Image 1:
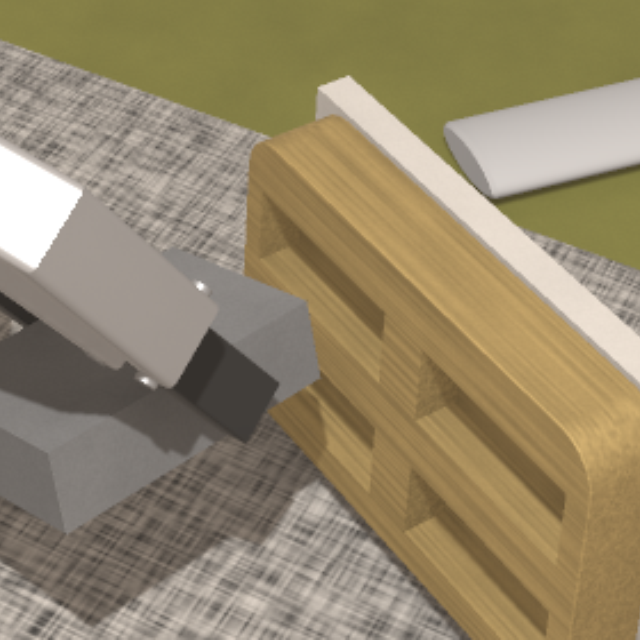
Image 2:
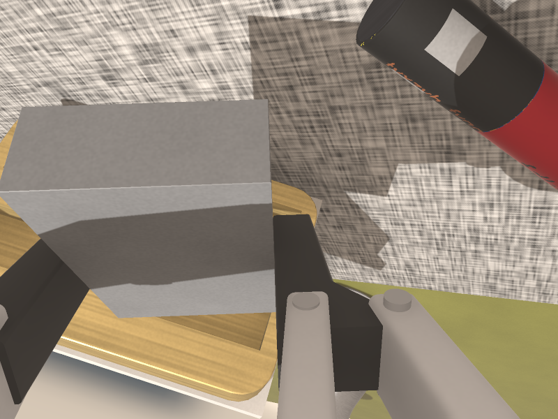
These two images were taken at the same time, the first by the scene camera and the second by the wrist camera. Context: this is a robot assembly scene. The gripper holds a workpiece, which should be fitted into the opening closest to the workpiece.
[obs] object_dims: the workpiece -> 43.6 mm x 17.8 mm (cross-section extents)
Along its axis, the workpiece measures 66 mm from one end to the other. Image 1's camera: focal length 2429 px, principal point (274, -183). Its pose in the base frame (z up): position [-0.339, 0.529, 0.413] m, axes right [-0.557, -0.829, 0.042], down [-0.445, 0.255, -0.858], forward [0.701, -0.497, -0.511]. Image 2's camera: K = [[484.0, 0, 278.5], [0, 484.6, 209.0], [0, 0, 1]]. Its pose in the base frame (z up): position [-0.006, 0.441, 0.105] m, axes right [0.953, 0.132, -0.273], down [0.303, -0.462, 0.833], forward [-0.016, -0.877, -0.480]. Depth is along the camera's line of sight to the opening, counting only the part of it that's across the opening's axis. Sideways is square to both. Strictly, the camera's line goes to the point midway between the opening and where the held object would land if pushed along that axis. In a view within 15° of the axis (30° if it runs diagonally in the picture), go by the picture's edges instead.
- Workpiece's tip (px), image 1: (245, 310)
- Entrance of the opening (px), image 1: (319, 285)
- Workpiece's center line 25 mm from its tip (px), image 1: (153, 363)
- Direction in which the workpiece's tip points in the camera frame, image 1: [0.74, -0.31, 0.59]
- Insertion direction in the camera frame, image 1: [0.83, -0.26, 0.50]
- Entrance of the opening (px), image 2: (201, 298)
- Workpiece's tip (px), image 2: (199, 284)
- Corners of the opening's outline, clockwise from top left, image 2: (147, 250), (277, 292), (260, 350), (121, 305)
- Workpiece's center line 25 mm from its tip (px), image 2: (183, 247)
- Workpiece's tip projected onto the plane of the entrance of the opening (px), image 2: (199, 304)
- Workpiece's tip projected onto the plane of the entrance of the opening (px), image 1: (319, 278)

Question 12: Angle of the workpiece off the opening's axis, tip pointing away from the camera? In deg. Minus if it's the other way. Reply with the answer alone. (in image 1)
5.7

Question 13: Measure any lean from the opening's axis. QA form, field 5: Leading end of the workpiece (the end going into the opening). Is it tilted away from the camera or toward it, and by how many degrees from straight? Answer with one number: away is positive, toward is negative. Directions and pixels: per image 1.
5.7°

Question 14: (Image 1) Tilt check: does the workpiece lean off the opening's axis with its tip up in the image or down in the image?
Up

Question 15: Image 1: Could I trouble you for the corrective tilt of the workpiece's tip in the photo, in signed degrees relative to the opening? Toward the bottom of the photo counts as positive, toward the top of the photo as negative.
+6.0°

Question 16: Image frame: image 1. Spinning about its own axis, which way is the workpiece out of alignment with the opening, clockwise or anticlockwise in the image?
It's out anticlockwise.

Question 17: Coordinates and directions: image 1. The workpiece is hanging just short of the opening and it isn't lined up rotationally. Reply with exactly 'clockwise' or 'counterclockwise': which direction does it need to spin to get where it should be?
clockwise

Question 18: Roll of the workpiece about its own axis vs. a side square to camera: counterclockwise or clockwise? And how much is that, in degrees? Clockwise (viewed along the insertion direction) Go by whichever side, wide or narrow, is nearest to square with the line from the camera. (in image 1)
33.3° clockwise

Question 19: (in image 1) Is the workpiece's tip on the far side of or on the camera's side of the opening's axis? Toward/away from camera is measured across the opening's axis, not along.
Camera's side

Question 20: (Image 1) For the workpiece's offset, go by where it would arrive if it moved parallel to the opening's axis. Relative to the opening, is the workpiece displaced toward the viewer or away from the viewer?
Toward the viewer

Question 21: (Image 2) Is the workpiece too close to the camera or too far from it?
Too close

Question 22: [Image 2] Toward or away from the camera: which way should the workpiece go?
Away from the camera
